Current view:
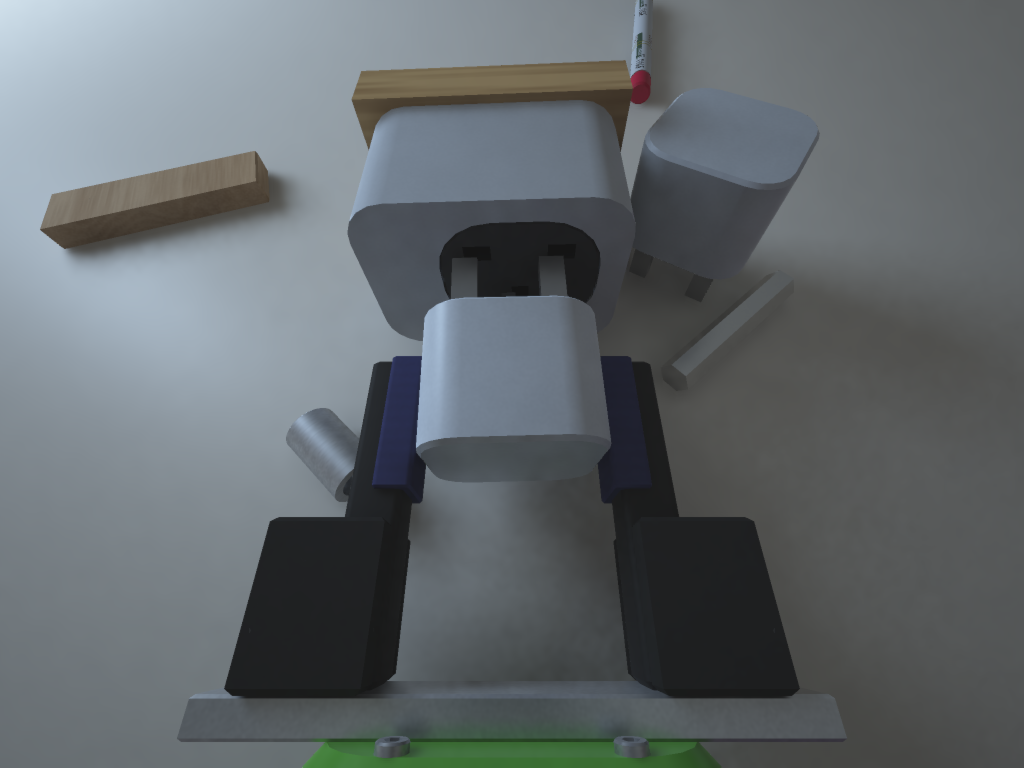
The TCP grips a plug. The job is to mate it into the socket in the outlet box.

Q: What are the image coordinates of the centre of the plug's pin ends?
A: x=508, y=283
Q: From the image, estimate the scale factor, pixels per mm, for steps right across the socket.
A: 3.6
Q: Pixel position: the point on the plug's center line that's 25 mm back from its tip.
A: x=510, y=363
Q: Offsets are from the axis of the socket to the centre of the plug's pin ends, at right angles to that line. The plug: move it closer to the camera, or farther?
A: Closer
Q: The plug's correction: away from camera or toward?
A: Toward the camera.
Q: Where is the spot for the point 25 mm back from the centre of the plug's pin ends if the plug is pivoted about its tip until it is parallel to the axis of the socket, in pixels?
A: x=507, y=358
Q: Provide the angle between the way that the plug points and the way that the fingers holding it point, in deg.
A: 5
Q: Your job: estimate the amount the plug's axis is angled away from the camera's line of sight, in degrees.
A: 52
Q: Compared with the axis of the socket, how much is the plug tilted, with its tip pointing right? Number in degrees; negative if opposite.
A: -2
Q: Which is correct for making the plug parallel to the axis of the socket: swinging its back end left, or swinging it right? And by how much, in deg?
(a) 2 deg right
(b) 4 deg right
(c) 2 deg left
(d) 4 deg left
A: c
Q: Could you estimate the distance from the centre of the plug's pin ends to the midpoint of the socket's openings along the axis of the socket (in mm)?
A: 1.2
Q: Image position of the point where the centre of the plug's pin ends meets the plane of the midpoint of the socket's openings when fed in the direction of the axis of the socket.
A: x=508, y=280
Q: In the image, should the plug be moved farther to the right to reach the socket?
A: Yes
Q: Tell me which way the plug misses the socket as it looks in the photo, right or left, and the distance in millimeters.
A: Left, 3.3 millimeters
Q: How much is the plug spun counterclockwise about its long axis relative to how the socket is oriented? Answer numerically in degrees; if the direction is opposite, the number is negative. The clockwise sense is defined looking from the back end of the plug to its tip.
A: -2
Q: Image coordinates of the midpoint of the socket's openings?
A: x=519, y=278
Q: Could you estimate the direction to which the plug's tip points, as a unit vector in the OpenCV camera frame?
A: [-0.03, -0.91, 0.41]
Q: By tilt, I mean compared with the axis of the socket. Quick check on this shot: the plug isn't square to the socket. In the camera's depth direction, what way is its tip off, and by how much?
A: Toward the camera, 5°
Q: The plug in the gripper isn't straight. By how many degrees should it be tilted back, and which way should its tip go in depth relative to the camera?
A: 5°, tip away from the camera
